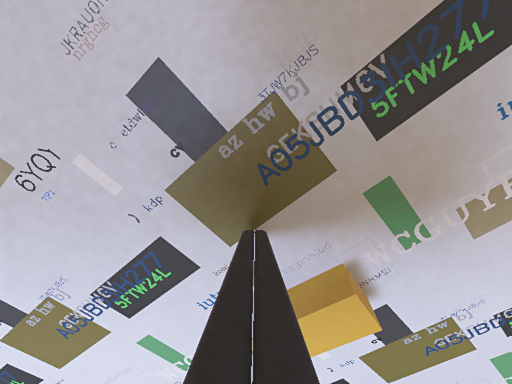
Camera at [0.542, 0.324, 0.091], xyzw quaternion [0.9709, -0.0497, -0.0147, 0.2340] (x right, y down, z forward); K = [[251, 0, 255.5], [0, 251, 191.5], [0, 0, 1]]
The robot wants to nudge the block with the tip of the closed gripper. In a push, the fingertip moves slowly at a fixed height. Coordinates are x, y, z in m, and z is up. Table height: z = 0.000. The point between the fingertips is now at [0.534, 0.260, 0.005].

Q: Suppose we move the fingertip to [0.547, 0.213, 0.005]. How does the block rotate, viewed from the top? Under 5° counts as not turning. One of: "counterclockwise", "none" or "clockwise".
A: counterclockwise

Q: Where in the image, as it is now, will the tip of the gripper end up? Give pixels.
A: [290, 307]

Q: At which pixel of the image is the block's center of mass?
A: [318, 314]

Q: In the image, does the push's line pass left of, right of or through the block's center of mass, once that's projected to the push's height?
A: Left of it
